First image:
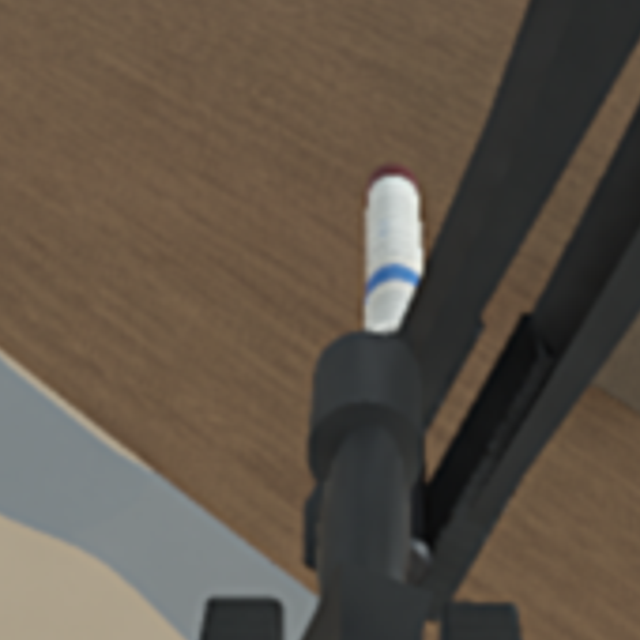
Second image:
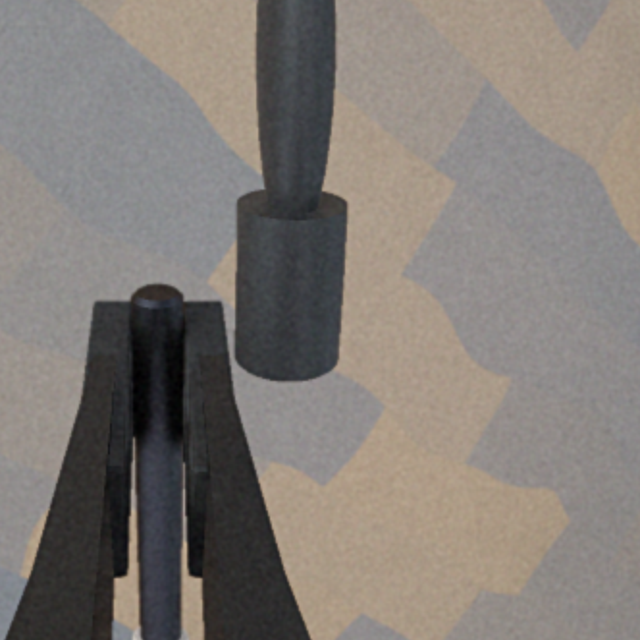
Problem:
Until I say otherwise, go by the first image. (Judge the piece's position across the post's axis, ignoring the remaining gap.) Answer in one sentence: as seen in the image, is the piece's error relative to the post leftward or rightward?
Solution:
Its error is leftward.
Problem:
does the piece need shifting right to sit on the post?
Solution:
yes
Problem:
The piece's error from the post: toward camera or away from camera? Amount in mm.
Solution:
Toward camera, 24.5 mm.
